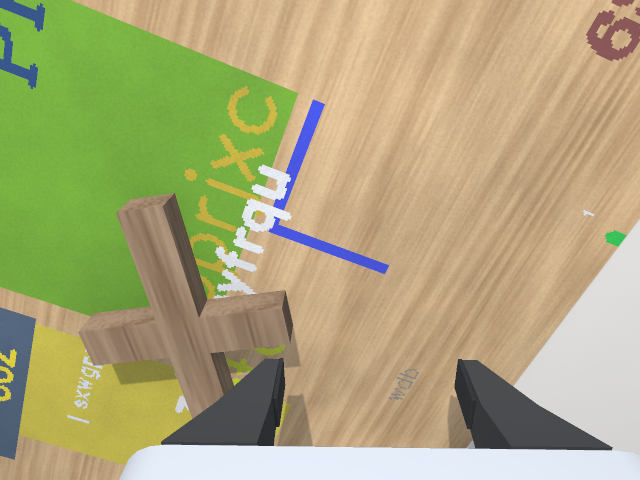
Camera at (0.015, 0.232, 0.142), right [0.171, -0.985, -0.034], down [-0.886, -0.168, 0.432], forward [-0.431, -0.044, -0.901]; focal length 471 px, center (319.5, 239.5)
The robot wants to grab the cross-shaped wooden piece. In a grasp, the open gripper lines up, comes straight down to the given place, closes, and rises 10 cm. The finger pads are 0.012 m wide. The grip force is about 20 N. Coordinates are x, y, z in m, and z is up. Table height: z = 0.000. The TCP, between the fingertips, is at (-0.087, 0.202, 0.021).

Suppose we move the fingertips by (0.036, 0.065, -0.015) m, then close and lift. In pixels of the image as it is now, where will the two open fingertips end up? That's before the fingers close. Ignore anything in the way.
(105, 220) and (279, 219)

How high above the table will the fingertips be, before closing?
0.005 m

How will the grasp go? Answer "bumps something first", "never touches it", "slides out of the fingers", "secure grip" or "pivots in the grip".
secure grip

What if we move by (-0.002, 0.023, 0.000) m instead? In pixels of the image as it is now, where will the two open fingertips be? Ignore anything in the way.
(214, 365) and (384, 366)

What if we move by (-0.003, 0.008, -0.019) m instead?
(266, 338) and (419, 339)
